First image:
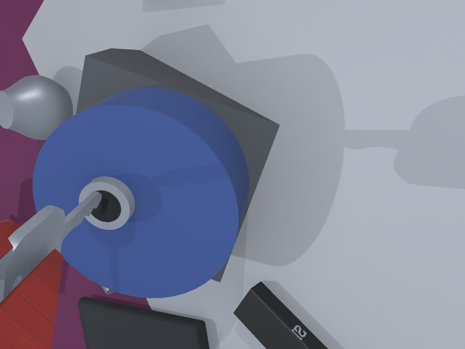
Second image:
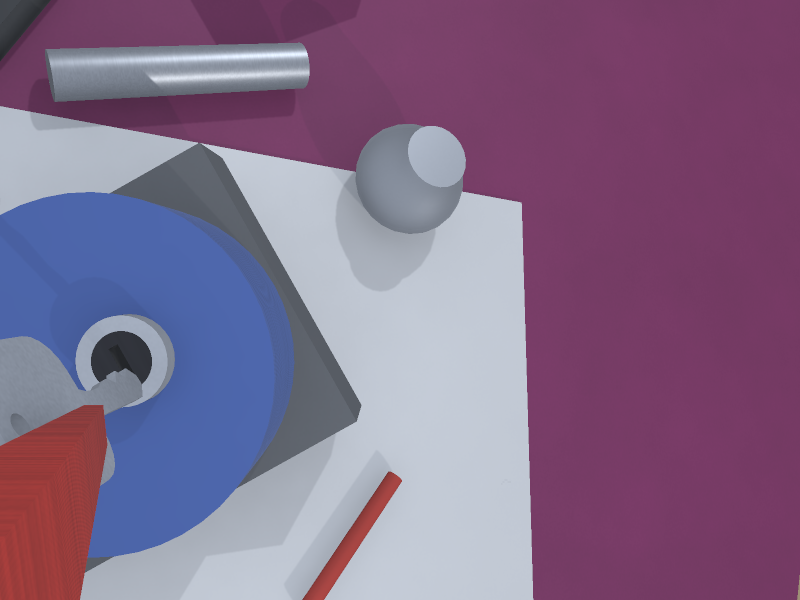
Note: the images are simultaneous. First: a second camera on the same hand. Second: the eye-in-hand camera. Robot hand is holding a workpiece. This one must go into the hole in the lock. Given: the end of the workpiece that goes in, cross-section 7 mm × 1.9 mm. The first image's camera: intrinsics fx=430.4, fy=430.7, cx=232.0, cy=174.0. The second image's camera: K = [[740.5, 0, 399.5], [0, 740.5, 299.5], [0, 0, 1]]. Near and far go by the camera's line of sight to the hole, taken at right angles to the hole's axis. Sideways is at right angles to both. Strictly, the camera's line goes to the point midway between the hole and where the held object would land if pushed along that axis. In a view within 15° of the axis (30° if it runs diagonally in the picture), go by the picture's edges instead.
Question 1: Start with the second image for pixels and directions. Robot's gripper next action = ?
Move the workpiece 5.0 mm up in the image and 2.4 mm away from the camera. Then push it straight in.
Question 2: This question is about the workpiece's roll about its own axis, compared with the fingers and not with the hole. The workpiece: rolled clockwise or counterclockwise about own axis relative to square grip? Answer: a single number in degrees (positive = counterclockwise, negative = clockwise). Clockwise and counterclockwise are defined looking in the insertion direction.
31
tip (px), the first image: [98, 196]
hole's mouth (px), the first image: [104, 206]
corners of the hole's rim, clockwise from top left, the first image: [103, 197], [108, 199], [105, 215], [99, 213]
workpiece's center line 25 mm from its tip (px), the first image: [61, 232]
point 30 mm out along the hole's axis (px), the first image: [60, 251]
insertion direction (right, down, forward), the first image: [0.16, -0.39, 0.91]
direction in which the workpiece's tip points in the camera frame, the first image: [0.16, -0.39, 0.91]
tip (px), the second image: [135, 382]
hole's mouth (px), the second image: [121, 361]
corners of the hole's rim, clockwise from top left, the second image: [108, 349], [117, 344], [134, 373], [125, 378]
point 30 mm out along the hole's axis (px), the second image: [55, 381]
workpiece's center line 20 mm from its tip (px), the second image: [95, 397]
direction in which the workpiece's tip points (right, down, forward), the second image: [0.00, -0.03, 1.00]
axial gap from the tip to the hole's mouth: 3.1 mm
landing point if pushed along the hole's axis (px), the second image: [140, 380]
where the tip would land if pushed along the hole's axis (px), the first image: [102, 192]
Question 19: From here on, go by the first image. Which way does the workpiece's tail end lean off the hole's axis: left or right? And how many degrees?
0 degrees
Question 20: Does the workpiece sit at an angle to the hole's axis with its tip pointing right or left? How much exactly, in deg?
0 degrees
